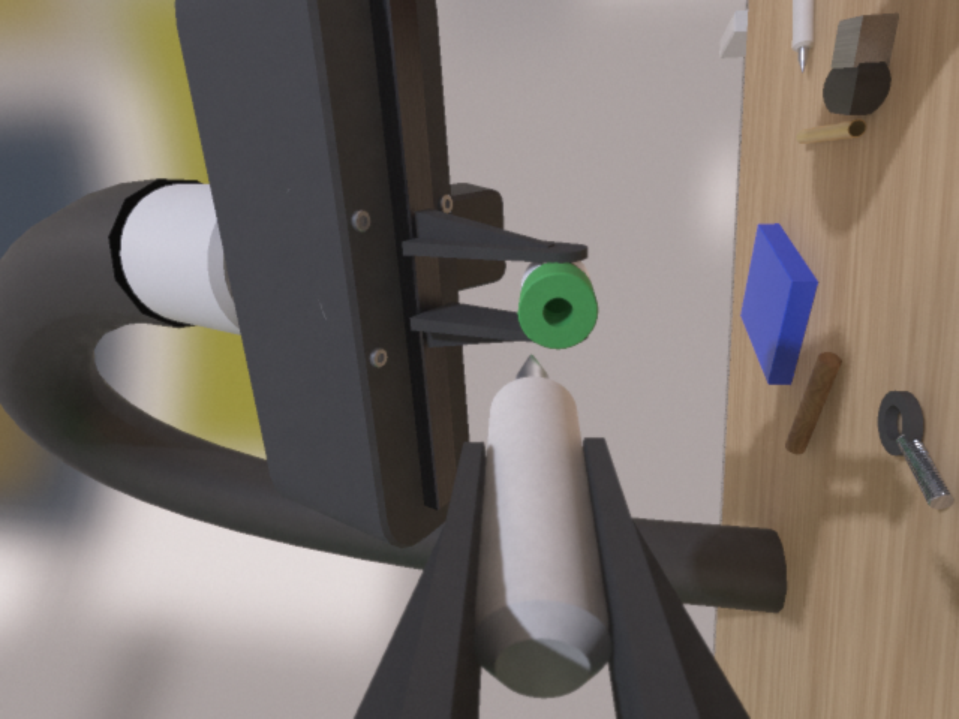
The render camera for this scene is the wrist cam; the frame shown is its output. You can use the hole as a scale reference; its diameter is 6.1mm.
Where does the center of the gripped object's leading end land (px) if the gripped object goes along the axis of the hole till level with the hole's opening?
(534, 311)
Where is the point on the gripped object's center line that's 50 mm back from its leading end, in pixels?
(540, 629)
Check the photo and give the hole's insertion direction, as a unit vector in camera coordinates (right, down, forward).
[0.10, -0.35, 0.93]
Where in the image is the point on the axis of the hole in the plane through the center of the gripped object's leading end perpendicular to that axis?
(561, 358)
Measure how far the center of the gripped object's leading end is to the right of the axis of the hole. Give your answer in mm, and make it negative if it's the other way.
-5
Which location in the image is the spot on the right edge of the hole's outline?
(573, 312)
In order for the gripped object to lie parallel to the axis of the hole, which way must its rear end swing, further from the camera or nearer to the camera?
Nearer
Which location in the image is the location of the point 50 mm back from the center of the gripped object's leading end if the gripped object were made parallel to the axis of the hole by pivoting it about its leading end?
(518, 565)
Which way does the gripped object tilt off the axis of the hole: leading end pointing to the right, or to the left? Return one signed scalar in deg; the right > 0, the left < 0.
-2
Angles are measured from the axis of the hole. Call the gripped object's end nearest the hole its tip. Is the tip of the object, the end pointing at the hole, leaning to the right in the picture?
No
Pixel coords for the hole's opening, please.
(557, 312)
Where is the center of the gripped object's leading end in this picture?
(531, 356)
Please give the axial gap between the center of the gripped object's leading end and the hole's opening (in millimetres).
26 mm
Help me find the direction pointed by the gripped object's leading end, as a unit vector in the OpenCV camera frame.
[0.06, -0.48, 0.88]
